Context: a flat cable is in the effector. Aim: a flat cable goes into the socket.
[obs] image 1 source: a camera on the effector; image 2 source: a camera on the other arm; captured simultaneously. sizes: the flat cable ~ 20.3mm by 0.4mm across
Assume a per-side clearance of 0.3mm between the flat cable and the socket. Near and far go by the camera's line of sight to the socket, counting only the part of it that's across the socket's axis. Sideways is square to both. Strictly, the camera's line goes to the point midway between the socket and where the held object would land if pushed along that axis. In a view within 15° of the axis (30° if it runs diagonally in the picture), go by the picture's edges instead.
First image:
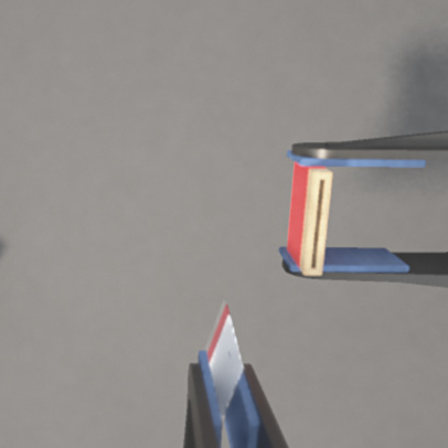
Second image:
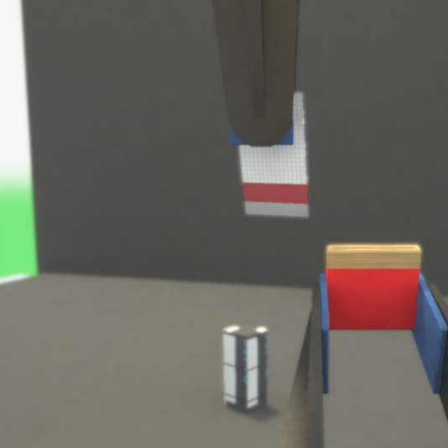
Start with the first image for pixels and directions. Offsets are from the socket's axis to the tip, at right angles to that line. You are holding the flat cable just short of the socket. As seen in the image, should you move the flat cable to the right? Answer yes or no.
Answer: Yes
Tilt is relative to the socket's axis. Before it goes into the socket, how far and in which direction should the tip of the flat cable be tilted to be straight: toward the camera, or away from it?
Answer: 3° away from the camera
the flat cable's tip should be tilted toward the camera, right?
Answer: no
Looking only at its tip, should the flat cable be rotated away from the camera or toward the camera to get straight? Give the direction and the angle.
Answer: Away from the camera, 3°
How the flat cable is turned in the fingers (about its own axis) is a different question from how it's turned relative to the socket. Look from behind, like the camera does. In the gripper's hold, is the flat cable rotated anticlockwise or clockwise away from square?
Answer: It's rotated clockwise by 17 degrees.
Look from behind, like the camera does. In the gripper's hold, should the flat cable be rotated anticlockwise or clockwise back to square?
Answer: It should be rotated anticlockwise by 17 degrees.
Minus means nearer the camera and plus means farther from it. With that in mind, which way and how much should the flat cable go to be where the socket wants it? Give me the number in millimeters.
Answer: -14 mm
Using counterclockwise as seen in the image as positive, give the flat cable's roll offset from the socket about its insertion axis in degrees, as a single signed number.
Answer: -17
